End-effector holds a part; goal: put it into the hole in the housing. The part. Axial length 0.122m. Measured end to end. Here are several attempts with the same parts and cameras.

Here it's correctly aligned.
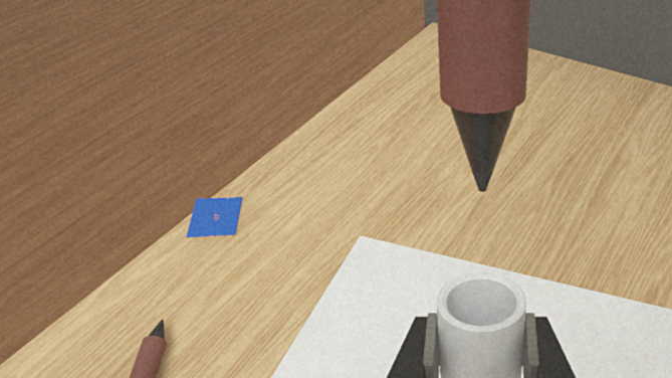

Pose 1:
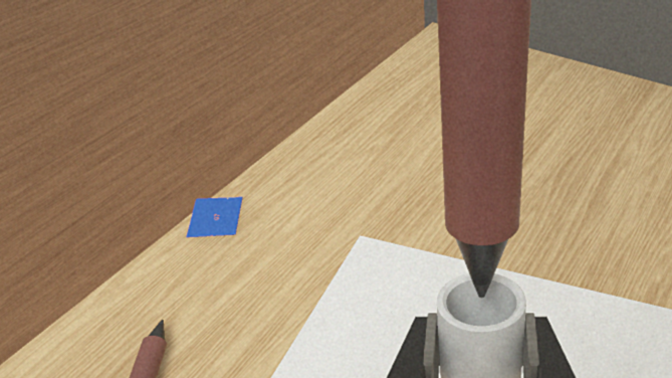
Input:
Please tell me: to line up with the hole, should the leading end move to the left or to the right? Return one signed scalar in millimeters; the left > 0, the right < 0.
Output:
0.0

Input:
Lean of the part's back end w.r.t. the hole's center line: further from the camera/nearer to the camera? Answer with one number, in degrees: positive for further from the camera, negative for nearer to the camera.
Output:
0

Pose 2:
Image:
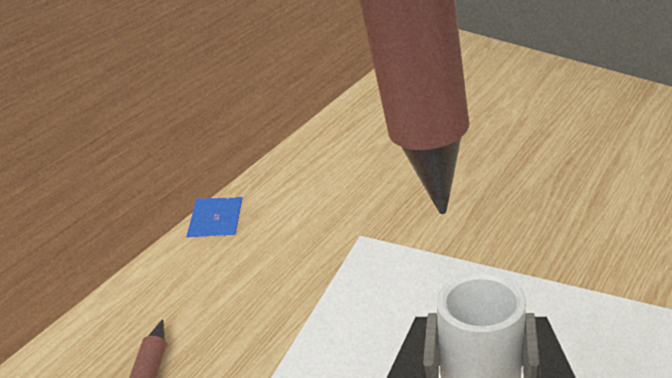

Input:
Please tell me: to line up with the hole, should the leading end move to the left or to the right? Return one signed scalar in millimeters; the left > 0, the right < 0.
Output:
-8.1

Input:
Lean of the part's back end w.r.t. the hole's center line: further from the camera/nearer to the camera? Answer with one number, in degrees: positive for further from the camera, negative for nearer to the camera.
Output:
-3

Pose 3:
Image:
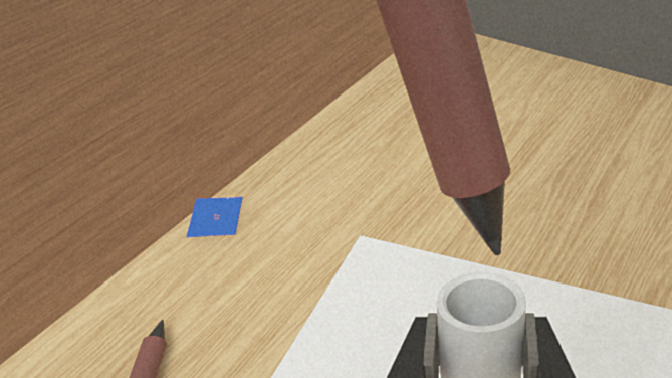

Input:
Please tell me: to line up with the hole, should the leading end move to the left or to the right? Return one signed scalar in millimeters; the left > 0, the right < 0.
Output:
3.5

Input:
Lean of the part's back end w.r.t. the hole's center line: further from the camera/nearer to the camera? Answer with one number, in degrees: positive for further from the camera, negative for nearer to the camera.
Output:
3

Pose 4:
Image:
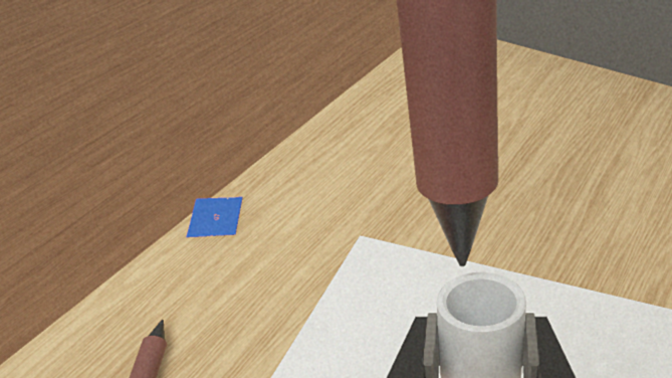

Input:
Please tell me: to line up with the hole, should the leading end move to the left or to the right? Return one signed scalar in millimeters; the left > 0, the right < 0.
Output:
-4.1

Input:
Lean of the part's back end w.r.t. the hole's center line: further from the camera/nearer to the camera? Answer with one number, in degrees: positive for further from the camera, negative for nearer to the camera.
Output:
0
